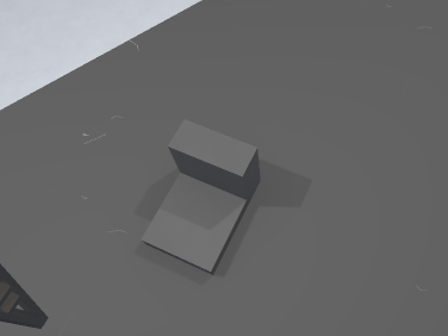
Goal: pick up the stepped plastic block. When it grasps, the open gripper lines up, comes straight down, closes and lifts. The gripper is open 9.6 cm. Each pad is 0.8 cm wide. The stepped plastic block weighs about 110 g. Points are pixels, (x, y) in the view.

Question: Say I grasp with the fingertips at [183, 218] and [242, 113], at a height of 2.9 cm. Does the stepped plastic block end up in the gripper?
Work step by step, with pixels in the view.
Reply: Way in: clear.
The fingers overlap it by 2.7 cm from their tips.
Width at the pads: 2.3 cm
Once gripped, the pads press on it head-on.
Weight: about 110 g
Center of mass: [209, 185], 1.4 cm horizontally from the middle of where it's gripped
The pads can hold that.
Answer: Yes.
